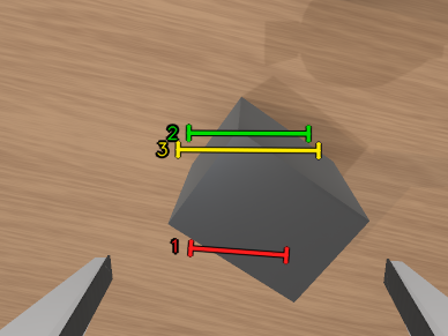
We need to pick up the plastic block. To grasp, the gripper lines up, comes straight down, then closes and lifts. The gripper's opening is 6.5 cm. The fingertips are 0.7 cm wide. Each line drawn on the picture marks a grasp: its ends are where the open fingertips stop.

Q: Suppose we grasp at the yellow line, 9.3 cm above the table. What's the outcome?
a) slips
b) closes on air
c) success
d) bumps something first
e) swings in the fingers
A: b
